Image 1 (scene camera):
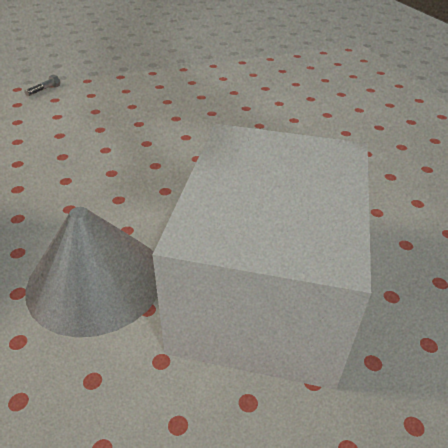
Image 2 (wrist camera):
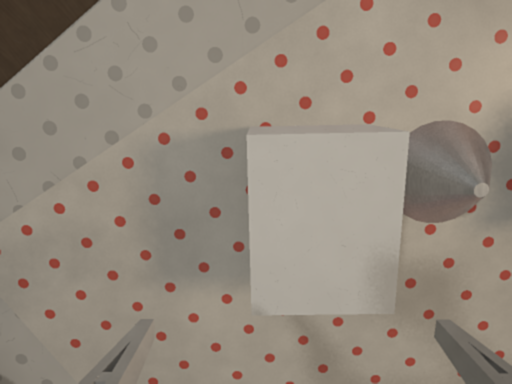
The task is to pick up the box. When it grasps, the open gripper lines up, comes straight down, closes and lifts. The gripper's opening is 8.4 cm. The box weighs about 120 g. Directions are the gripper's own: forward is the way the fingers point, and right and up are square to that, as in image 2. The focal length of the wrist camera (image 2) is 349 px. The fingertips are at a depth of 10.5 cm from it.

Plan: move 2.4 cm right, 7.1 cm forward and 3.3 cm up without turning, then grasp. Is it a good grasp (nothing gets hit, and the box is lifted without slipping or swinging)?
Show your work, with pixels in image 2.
Open fingertips: (244, 173) and (421, 173)
Their height above the table: 6.9 cm
Way in: clear.
Between the pads: nothing. They close 0.4 cm short of it.
Answer: No

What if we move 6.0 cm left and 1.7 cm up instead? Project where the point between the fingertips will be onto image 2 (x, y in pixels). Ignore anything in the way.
(89, 274)

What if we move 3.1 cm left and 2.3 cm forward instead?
(203, 289)

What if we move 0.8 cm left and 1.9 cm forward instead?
(266, 294)

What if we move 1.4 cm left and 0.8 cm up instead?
(248, 303)

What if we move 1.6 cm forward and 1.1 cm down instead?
(289, 327)

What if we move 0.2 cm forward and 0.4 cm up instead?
(292, 312)

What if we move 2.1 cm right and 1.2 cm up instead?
(366, 292)

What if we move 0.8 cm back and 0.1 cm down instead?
(296, 347)
